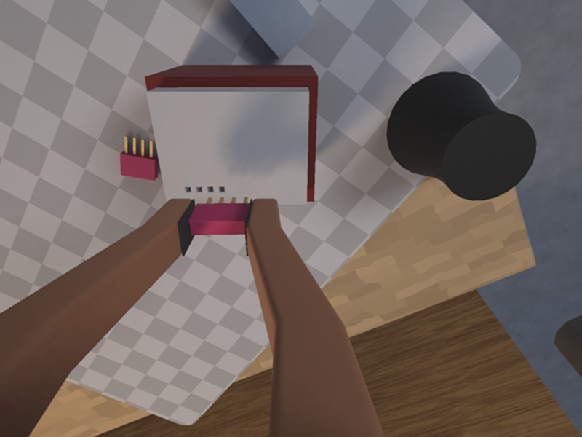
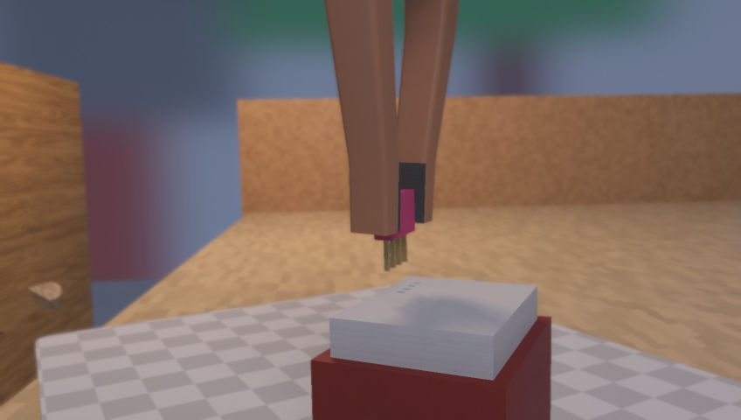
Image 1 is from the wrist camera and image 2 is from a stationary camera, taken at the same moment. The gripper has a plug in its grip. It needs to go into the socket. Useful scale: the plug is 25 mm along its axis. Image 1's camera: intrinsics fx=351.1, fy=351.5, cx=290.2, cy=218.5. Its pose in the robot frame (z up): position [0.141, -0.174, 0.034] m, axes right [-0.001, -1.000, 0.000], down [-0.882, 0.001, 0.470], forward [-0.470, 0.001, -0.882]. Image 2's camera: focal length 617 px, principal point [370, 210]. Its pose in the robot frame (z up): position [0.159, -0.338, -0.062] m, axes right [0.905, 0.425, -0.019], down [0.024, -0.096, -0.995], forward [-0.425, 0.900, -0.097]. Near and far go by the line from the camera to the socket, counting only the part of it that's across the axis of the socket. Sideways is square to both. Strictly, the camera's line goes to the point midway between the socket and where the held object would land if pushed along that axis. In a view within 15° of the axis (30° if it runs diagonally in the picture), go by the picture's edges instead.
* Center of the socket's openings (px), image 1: [204, 189]
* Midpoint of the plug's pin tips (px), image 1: [228, 198]
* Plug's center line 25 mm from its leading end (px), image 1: [219, 227]
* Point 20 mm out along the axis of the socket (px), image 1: [194, 209]
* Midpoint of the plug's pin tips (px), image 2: [396, 266]
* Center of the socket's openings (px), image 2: [409, 287]
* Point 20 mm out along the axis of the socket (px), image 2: [408, 232]
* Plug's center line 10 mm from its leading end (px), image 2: [395, 237]
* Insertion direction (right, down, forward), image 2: [0.02, 1.00, 0.10]
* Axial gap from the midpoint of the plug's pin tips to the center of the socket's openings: 9.9 mm
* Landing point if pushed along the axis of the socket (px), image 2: [396, 294]
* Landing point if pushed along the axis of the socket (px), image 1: [231, 189]
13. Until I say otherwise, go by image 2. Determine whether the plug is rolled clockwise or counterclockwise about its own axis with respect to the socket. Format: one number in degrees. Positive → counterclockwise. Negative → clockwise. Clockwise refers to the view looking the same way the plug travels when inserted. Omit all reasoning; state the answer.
0
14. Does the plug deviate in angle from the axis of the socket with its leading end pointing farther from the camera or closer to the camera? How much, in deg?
Farther, 1°
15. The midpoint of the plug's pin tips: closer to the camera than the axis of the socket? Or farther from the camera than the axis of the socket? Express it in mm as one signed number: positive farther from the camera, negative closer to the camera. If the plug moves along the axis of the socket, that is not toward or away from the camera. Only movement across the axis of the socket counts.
-11.3
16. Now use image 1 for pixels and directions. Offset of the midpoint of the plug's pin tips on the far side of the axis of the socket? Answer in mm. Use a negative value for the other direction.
-5.8
